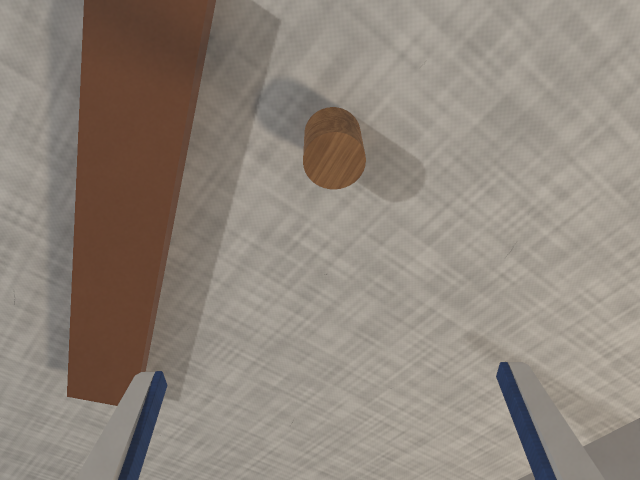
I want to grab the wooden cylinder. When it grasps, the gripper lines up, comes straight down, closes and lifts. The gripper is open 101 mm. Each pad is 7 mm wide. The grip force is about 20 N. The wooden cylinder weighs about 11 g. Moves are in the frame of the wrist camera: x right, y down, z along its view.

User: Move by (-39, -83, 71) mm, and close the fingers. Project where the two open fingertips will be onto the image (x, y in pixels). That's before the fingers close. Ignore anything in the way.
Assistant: (132, 151) and (353, 143)

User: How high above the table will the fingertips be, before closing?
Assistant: 19 mm

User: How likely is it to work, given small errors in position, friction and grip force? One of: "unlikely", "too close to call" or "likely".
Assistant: unlikely

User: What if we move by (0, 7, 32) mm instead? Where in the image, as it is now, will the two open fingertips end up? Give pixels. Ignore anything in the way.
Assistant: (194, 371) and (464, 363)

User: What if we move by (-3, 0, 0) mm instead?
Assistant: (155, 377) and (487, 368)

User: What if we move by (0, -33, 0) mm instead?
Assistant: (165, 270) and (497, 260)

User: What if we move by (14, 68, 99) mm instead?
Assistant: (255, 454) and (452, 449)

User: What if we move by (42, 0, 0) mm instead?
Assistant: (303, 377) and (636, 368)

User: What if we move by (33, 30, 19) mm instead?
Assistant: (279, 448) and (573, 441)

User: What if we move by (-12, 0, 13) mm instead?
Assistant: (140, 366) and (445, 357)

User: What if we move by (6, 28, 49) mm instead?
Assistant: (218, 410) and (465, 404)
